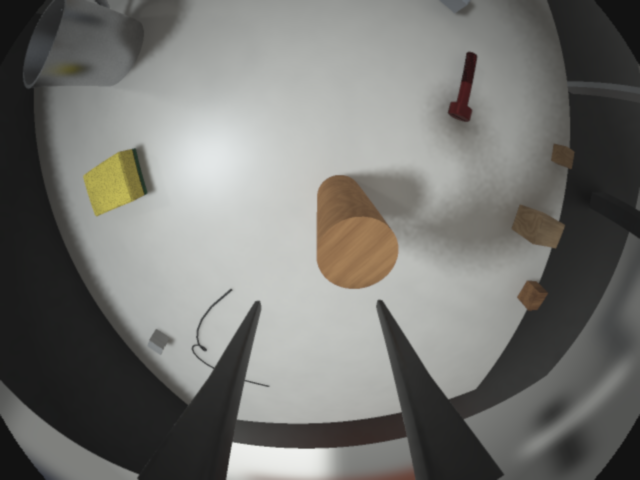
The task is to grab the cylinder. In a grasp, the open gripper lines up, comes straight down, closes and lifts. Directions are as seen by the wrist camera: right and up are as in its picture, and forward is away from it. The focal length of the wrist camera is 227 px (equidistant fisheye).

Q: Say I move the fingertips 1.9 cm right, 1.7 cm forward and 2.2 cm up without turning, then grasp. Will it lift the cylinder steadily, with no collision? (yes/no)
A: no

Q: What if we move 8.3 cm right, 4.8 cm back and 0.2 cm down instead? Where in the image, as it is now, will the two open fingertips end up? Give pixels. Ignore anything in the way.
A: (429, 335) and (529, 311)

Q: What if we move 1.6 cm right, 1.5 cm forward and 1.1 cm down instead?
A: (289, 314) and (392, 311)
